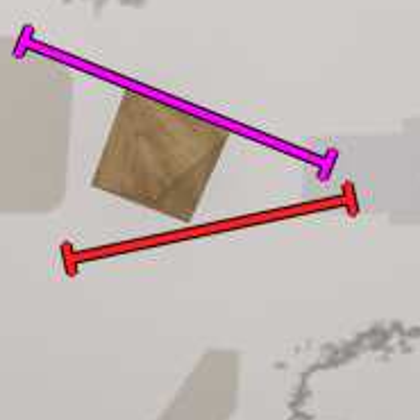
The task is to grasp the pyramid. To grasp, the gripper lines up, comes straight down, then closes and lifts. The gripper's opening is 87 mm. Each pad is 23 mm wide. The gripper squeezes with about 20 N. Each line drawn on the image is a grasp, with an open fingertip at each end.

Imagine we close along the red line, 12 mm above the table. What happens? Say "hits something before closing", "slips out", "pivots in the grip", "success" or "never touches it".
slips out
